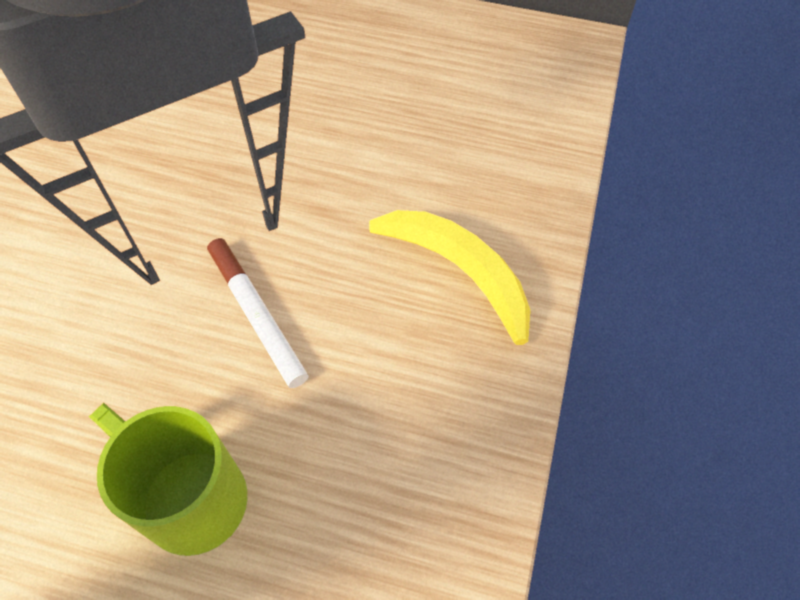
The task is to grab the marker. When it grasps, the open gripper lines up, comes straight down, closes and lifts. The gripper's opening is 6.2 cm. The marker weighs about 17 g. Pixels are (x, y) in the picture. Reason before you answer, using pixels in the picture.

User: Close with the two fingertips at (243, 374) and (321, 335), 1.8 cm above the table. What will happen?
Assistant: Way in: clear.
Between the pads: nothing. They close 0.2 cm short of it.
Answer: The fingers miss it, and close on air.
